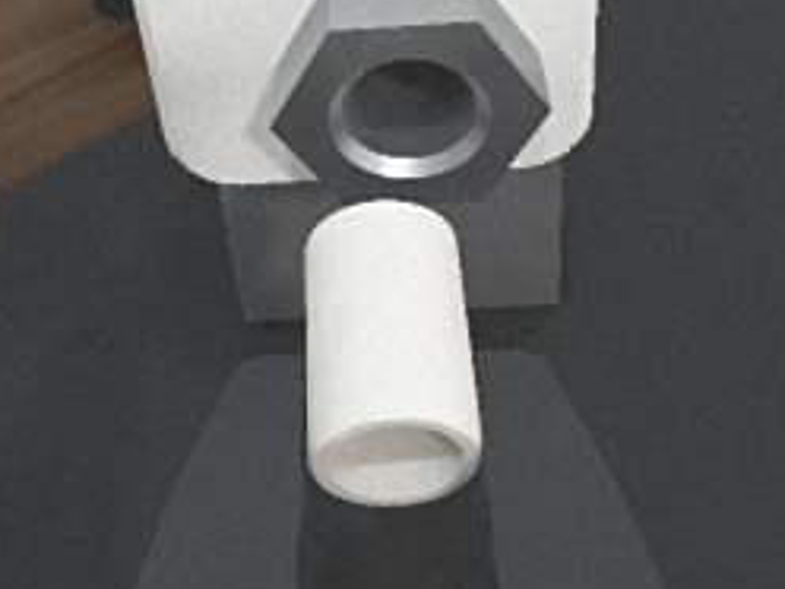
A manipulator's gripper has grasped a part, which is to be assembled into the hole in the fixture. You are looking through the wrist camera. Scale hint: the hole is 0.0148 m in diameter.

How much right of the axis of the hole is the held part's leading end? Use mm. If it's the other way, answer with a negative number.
-3.5
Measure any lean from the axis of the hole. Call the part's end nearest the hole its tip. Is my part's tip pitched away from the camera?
No.
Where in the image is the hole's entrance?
[410, 120]
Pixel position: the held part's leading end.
[381, 250]
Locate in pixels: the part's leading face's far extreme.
[383, 295]
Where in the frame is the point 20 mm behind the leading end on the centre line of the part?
[396, 460]
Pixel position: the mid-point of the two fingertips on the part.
[391, 364]
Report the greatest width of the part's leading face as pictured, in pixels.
150 px
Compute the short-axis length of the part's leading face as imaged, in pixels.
93 px
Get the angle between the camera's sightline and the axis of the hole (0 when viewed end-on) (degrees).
45°
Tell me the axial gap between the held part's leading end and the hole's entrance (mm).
16.9 mm
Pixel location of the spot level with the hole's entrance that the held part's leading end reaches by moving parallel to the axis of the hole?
[377, 121]
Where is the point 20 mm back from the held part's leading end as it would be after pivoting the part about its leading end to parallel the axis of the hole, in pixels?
[387, 453]
